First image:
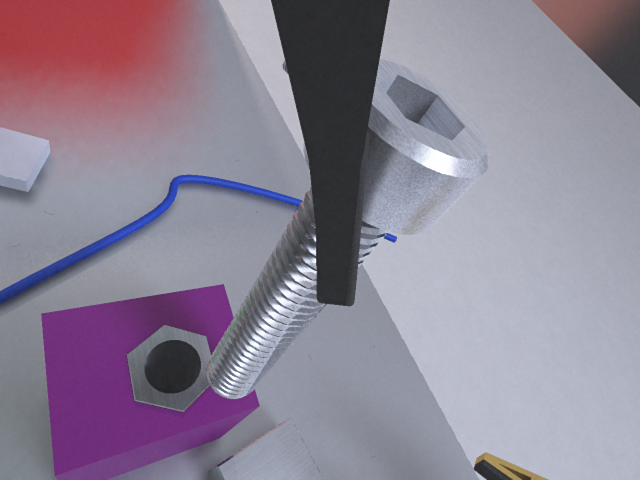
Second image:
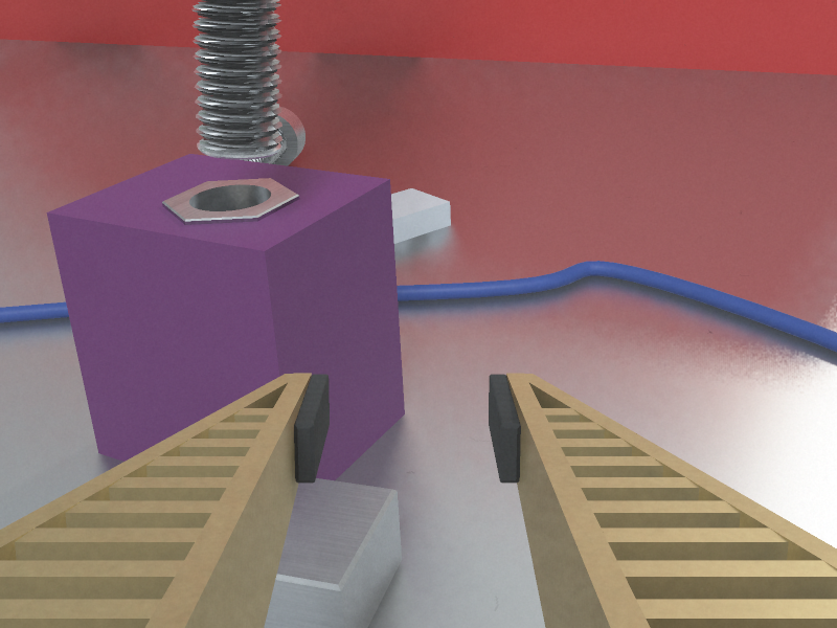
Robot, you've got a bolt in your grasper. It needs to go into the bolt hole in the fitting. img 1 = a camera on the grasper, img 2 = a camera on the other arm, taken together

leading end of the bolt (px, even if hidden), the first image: [232, 372]
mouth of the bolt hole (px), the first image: [173, 365]
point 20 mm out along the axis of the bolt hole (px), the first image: [181, 348]
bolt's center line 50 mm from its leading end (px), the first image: [281, 303]
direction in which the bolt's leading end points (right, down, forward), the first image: [-0.42, 0.61, 0.67]
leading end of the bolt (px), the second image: [239, 149]
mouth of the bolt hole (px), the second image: [230, 197]
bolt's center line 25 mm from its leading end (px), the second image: [237, 40]
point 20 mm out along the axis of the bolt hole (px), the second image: [220, 121]
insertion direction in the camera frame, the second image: [0.05, 0.90, 0.43]
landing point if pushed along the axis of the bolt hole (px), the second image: [249, 221]
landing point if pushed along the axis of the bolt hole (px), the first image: [221, 386]

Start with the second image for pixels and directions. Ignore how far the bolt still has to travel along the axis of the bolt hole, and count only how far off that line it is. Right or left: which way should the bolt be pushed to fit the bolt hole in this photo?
It should be pushed to the left.

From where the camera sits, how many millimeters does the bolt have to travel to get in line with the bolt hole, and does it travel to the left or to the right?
4 mm, to the left

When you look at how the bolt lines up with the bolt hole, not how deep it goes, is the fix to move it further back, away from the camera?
Yes

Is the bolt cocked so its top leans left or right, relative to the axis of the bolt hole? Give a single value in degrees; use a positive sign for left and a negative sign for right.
-6

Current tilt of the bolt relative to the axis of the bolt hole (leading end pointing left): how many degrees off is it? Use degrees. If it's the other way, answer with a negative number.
6
